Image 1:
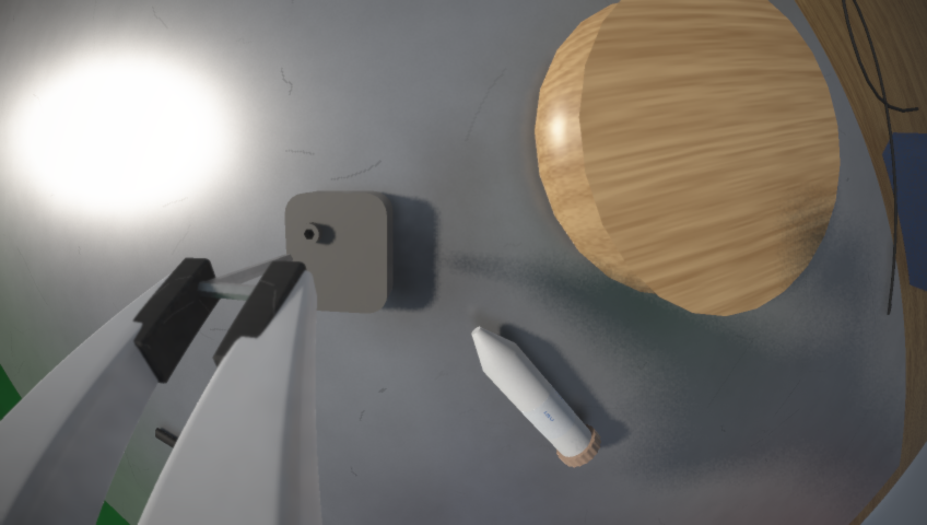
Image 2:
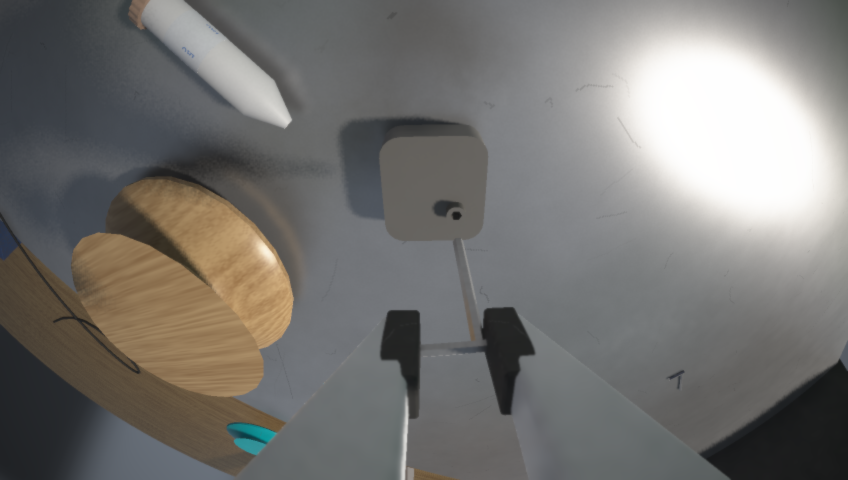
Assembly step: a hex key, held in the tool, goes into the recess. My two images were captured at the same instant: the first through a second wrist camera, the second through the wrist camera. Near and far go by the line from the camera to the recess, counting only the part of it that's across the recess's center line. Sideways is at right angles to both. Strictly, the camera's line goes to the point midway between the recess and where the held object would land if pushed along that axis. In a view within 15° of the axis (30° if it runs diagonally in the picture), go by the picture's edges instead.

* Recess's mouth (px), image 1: (309, 234)
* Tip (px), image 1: (288, 258)
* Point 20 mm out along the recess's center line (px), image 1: (284, 245)
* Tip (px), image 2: (457, 241)
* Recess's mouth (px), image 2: (456, 215)
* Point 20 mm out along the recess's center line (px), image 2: (461, 250)
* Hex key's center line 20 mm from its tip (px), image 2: (467, 290)
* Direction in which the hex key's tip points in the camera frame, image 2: [-0.06, -0.63, 0.78]
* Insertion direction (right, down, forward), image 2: [0.00, -0.58, 0.81]
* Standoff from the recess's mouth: 20 mm
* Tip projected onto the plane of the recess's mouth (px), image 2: (452, 206)
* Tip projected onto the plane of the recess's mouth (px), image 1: (313, 245)

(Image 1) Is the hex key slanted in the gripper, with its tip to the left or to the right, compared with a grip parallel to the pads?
Right

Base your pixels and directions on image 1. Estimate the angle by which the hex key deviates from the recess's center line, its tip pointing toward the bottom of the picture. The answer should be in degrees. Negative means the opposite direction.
4

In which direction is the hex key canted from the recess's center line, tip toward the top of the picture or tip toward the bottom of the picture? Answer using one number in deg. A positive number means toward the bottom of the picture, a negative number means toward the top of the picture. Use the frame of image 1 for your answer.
4

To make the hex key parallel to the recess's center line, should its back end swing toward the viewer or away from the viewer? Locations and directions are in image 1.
Toward

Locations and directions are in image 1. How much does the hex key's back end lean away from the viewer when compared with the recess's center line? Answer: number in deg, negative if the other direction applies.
2
